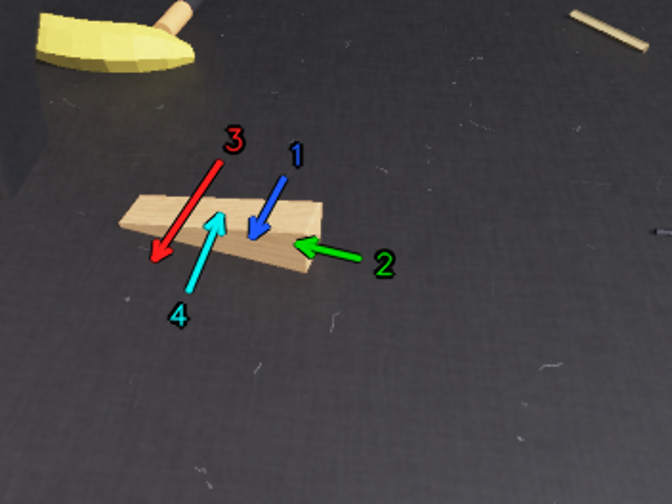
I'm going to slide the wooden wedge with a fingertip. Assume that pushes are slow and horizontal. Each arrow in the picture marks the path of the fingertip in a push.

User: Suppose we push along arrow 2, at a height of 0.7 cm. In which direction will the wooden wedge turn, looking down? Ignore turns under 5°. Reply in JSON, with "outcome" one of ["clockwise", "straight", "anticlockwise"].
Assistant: {"outcome": "straight"}
